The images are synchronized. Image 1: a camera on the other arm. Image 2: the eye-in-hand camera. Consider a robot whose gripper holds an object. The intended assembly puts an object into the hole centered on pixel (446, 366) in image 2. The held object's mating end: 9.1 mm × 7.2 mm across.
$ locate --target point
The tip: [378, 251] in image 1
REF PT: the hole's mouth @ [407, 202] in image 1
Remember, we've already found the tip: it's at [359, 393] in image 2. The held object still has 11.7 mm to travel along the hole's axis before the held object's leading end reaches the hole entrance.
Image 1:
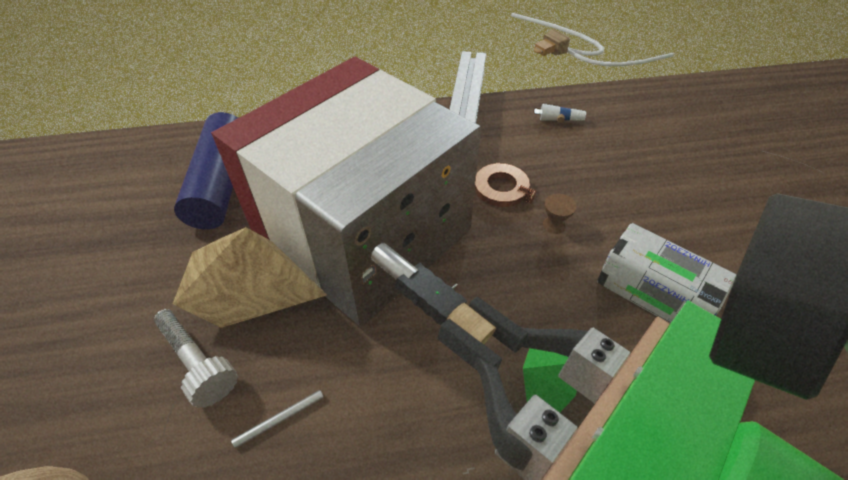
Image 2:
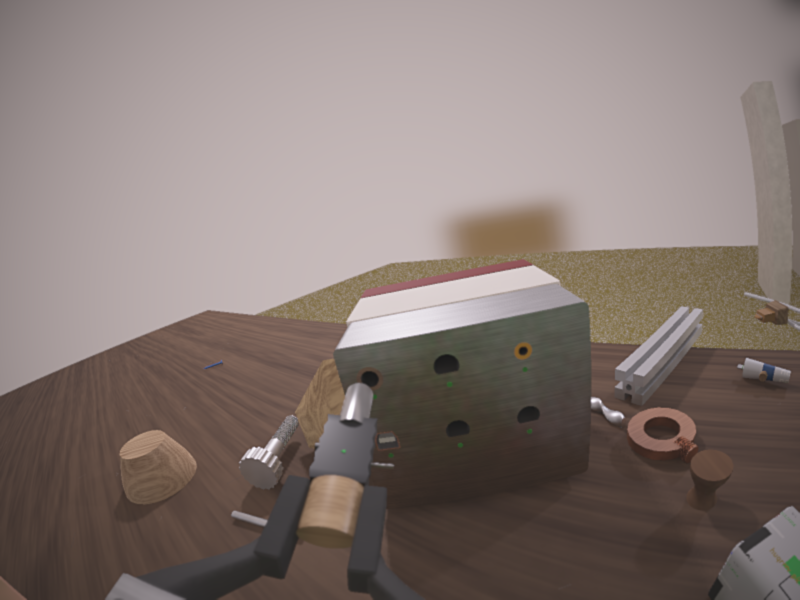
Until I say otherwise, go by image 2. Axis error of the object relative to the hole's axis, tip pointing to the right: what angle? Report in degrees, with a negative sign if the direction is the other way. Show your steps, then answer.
Tip at [359, 393]
50 mm back along its center line: [333, 504]
If it were straight, that would be at [328, 493]
The difference has a component of 4.5 px to the right
At about 4.22 px/mm, that's 4.5 / 4.22 = 1.1 mm
Its back end leans asin(1.1 / 50) = 1° that way, so its tip points to the left
Answer: -1
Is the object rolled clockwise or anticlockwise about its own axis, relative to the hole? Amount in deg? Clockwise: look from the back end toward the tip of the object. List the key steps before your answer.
Across its tip, its midline runs from [347, 392] to [372, 394]
Matched to the hole, that would run from [348, 395] to [372, 392]
So it's rolled about 15° clockwise
Answer: Clockwise, 15°
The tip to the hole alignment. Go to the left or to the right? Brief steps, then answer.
Tip at [359, 393], hole at [446, 366]
Gap along the axis ≈ 11.7 mm
Pushed straight in, it lands at [364, 378]
Its miss has a component of 80.5 px to the left
Scale that way ≈ 2.73 px/mm
Offset = 80.5 / 2.73 = 29.5 mm
Answer: Right
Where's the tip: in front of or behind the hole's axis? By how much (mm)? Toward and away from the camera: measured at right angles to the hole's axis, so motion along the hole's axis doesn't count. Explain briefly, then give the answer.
Image 2: tip at [359, 393], hole at [446, 366]
Image 1: tip at [378, 251], hole at [407, 202]
Let g be the gap along the axis, d the offset away from image 2's camera, and s the offset to the right in image 2
s ≈ -29.5 mm
In image 2 it looks 5.5 mm out along the axis: 0.42 g + 0.88 d + 0.23 s = 5.5
In image 1 it looks 1.4 mm out along the axis: 0.87 g + 0.31 d + 0.39 s = 1.4
Solving: g = 11.9 mm, d = 8.3 mm
Answer: Behind, 8.3 mm
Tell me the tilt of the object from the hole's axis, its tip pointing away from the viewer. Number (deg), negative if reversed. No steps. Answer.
-4
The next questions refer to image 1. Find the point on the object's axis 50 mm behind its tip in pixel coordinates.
[466, 322]
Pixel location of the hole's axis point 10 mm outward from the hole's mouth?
[422, 212]
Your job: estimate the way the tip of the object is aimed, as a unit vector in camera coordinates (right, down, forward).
[-0.74, -0.56, 0.37]
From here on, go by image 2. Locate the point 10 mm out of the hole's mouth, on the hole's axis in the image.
[448, 378]
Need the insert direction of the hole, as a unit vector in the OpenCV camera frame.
[0.05, -0.25, 0.97]
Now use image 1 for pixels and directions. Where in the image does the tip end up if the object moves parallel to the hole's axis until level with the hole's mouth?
[360, 237]
